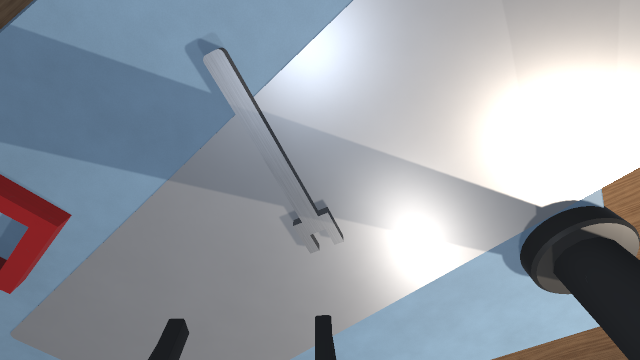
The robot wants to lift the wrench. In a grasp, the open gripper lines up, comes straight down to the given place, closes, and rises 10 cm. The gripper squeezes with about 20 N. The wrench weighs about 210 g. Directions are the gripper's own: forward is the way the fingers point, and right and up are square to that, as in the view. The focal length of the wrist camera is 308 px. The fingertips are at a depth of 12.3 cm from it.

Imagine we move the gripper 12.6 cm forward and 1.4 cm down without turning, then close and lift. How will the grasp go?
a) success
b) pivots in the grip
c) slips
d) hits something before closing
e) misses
e
